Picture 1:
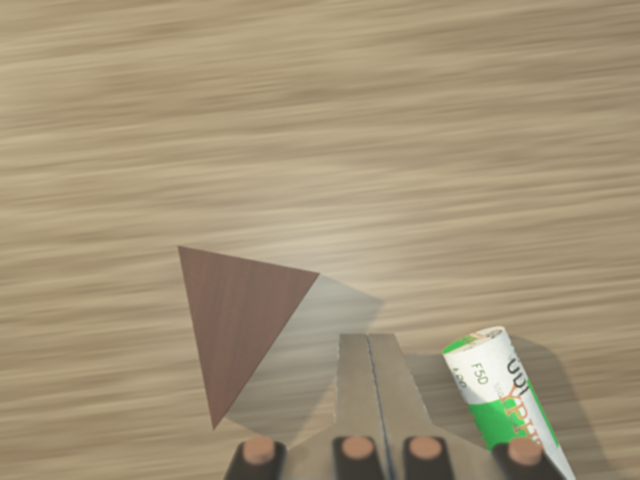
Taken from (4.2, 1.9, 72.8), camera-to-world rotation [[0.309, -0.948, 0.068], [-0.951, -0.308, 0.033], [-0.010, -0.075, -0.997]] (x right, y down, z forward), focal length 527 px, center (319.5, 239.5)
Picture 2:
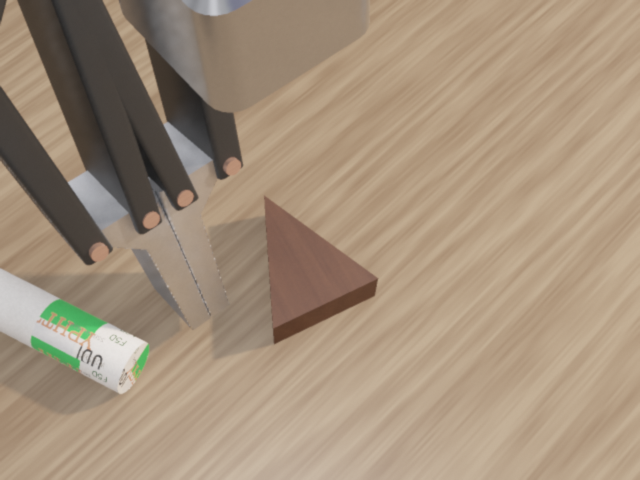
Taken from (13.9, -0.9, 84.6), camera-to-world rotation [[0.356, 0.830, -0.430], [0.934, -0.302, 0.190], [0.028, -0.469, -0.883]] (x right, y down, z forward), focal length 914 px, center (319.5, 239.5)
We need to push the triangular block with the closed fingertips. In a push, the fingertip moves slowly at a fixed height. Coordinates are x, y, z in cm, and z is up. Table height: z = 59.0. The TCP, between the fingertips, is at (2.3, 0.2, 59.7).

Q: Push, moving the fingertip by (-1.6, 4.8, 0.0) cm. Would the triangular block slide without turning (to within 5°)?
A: No
